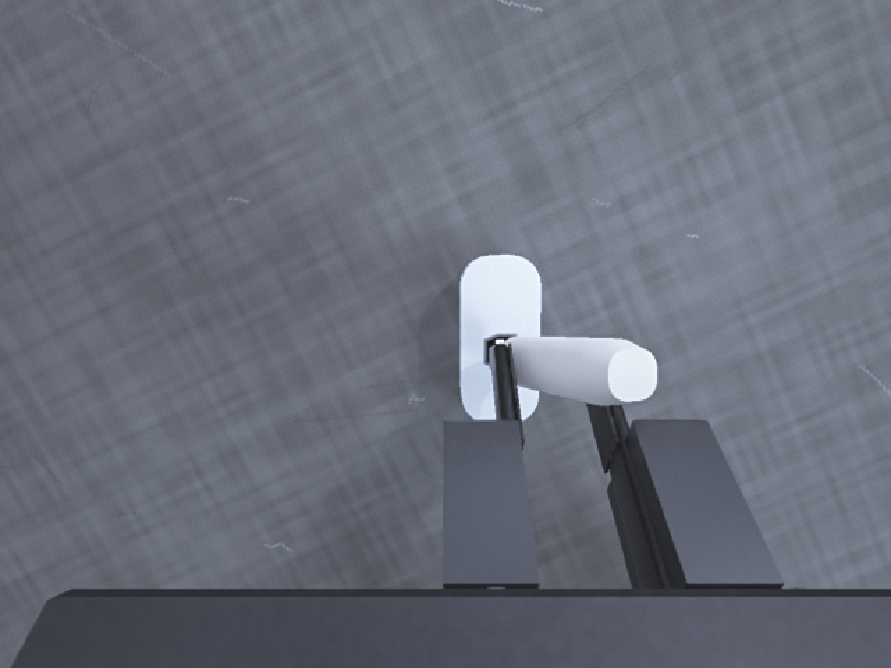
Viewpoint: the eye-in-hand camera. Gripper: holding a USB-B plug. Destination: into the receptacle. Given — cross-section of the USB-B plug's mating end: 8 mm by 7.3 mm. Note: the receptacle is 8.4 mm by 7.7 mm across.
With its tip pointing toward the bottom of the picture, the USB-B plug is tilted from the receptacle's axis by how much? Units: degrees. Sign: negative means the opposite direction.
6.8
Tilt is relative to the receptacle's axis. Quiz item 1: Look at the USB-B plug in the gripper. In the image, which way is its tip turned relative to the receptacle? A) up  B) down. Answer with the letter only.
B
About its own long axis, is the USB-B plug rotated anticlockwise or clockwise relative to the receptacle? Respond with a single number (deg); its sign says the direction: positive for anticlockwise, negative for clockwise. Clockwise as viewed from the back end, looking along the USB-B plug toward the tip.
-0.4
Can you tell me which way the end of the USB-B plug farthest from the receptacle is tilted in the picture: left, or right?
Right
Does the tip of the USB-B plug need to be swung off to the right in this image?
Yes.
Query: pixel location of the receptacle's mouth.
(500, 351)
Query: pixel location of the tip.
(501, 357)
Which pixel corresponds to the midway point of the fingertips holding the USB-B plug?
(545, 359)
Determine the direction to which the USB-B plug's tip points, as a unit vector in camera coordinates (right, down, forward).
[-0.31, -0.01, 0.95]
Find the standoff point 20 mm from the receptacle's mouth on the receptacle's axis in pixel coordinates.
(509, 365)
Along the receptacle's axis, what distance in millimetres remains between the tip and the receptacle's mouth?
Unclear when looking along the axis: about 1 to 17 mm. A side view would help.
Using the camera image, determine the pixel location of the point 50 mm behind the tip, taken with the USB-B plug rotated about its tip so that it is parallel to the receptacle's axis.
(533, 410)
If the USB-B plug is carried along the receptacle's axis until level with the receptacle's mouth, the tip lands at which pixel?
(499, 353)
